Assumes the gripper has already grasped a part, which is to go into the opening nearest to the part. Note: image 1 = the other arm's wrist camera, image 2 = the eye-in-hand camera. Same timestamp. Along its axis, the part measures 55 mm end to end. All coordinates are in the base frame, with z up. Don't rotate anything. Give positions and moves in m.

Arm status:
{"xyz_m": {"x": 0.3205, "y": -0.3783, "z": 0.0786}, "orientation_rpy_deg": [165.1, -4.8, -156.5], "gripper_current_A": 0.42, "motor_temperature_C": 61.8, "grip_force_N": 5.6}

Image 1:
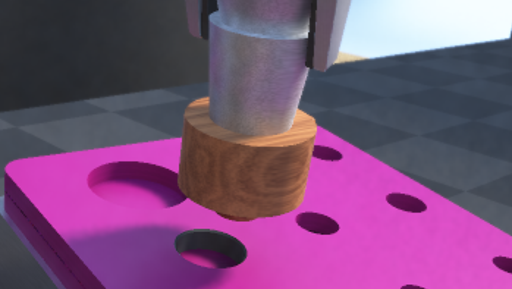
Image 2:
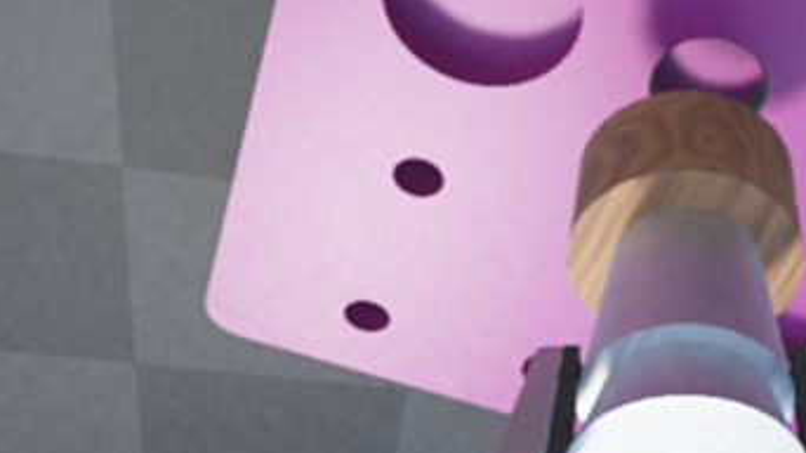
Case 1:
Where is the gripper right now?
{"x": 0.3205, "y": -0.3783, "z": 0.0786}
